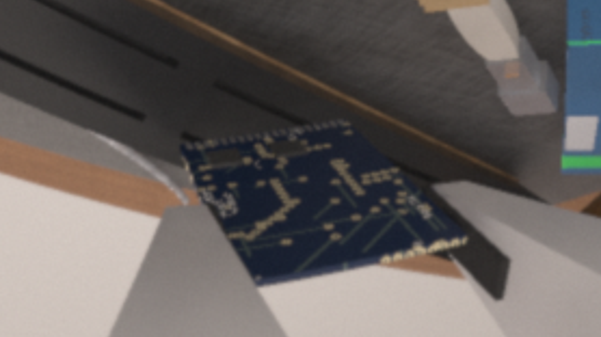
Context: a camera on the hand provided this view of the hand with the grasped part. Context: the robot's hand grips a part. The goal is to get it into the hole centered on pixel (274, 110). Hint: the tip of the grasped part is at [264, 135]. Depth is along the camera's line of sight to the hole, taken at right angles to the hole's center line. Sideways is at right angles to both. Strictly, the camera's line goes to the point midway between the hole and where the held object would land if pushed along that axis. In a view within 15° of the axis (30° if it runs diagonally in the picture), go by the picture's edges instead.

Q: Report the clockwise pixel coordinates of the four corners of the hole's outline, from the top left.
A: [216, 78], [330, 131], [326, 138], [211, 86]
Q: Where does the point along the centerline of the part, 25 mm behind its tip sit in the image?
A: [291, 174]
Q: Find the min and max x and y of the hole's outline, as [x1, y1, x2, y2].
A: [211, 78, 330, 138]
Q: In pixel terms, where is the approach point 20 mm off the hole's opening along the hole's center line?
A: [317, 147]
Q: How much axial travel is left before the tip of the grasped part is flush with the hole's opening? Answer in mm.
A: 8 mm
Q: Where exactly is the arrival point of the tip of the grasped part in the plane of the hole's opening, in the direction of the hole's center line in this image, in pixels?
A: [248, 120]
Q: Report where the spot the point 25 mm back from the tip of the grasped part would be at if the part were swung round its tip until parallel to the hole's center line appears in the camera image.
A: [319, 187]
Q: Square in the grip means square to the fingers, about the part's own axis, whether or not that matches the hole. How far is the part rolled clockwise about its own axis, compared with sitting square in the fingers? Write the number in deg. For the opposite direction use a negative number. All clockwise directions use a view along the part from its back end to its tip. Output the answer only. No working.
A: -6
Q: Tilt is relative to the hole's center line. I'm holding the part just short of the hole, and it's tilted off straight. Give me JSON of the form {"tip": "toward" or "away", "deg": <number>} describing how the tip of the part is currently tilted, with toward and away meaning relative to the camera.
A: {"tip": "away", "deg": 18}
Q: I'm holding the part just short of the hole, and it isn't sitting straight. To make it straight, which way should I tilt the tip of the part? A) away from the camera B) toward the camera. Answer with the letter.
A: B
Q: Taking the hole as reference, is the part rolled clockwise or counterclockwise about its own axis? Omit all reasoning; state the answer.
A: counterclockwise
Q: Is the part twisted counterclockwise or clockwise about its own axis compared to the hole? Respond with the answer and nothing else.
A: counterclockwise
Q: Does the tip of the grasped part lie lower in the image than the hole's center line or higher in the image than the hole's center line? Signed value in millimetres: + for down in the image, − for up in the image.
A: 6
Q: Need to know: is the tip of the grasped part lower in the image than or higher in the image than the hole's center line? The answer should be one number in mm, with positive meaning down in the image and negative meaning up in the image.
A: 6
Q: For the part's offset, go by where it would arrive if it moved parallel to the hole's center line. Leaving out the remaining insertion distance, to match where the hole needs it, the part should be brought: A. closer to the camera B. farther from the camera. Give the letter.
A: B
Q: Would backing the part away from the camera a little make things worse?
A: No
